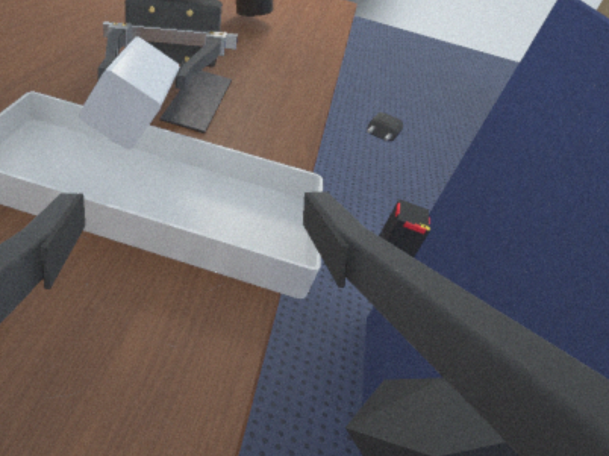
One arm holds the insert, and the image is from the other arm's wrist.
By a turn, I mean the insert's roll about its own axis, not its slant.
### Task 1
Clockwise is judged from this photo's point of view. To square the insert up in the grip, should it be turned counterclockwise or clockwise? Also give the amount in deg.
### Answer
counterclockwise, 30 deg
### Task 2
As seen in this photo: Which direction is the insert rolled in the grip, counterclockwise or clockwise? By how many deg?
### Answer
clockwise, 30 deg
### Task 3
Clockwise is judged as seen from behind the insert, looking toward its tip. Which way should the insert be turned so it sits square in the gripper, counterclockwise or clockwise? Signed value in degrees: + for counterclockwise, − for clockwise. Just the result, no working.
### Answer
-30
